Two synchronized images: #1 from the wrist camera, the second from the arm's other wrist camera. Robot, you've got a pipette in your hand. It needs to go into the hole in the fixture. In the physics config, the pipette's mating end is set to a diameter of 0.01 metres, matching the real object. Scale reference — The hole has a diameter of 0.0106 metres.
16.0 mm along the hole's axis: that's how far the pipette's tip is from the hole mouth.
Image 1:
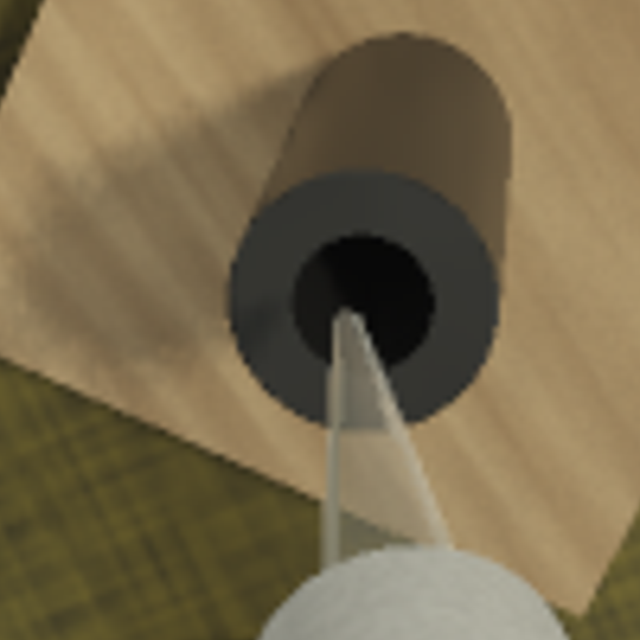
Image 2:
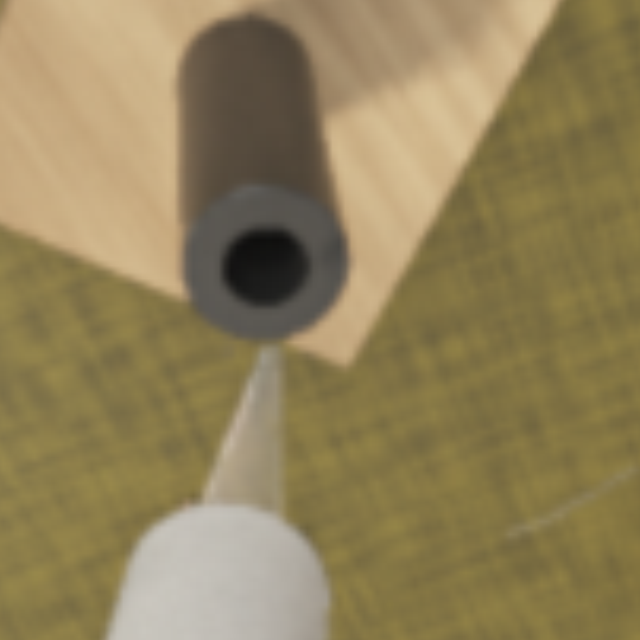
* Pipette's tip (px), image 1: [347, 324]
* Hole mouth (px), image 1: [362, 304]
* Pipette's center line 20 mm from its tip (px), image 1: [367, 438]
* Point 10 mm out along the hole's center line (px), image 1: [354, 339]
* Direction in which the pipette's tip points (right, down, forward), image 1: [-0.11, -0.41, 0.90]
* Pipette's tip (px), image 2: [272, 352]
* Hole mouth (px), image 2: [265, 267]
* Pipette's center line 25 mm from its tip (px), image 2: [254, 448]
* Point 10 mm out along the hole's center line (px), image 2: [270, 306]
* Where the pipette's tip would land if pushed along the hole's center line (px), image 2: [265, 287]
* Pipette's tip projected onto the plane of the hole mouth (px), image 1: [362, 269]
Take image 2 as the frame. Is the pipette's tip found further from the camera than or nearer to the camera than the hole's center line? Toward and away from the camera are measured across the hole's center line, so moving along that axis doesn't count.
Further
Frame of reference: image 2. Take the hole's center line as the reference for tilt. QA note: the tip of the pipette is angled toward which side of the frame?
Right
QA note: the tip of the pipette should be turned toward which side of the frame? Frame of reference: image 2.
Left
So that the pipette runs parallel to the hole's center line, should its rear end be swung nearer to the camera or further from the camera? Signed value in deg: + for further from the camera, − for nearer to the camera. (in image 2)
7
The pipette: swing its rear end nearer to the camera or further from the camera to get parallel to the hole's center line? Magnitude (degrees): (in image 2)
Further, 7°
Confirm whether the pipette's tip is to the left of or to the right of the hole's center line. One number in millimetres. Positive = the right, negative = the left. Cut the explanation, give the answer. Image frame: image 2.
-0.3
